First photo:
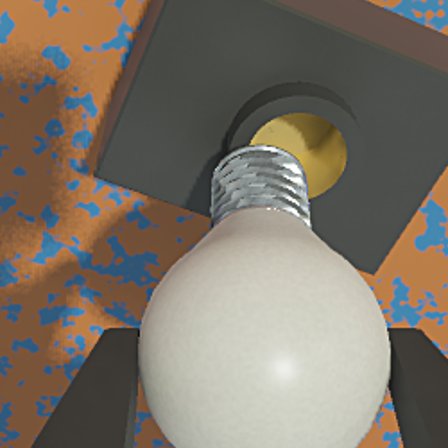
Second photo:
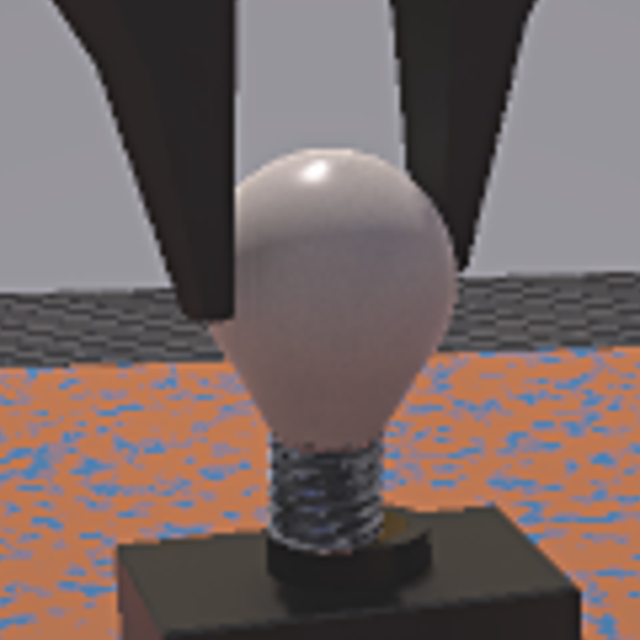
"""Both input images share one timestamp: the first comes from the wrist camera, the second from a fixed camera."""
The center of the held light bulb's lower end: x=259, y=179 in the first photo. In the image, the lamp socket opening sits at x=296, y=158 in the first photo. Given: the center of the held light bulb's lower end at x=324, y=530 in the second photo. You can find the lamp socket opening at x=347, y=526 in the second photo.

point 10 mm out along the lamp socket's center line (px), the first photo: x=303, y=187
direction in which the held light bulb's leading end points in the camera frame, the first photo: [0.05, -0.64, 0.76]
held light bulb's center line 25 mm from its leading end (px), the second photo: x=327, y=368
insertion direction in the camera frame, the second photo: [0.04, 0.91, 0.42]
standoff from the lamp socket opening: 2 mm
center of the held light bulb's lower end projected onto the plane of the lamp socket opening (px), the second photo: x=324, y=540
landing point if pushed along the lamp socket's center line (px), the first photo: x=259, y=175

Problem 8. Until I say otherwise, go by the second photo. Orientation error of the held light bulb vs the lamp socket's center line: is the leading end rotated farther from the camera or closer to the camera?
farther

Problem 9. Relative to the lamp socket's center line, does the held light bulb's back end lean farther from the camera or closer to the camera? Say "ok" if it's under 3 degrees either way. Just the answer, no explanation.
closer

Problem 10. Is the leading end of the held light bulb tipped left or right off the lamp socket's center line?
left

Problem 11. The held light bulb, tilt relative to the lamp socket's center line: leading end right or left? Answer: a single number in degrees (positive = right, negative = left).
-3

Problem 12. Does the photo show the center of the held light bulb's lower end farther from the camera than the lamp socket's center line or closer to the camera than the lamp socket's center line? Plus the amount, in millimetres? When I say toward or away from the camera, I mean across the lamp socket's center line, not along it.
7 mm closer

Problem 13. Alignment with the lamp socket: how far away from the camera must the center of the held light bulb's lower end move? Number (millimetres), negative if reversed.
+7

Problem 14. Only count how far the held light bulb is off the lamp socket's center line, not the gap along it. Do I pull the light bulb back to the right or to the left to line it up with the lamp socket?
right

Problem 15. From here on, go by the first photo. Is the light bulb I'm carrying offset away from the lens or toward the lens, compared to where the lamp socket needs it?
It's offset away from the lens.

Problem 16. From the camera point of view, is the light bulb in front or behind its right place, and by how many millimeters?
Behind, 2 mm
